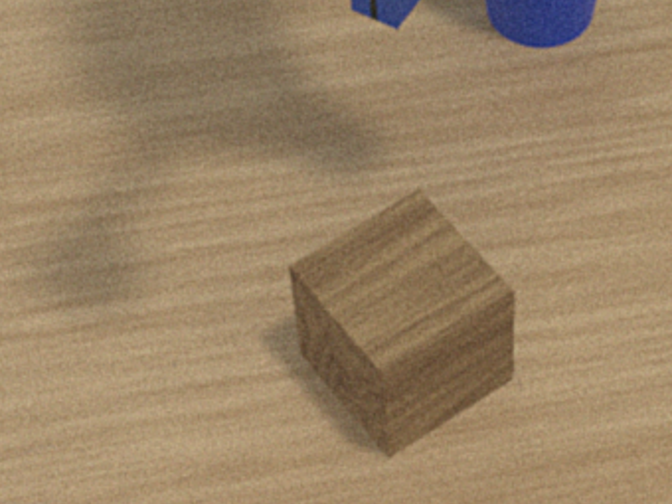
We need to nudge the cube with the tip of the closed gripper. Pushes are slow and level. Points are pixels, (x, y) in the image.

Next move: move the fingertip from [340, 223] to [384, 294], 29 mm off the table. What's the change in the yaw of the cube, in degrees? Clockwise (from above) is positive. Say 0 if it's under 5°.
0
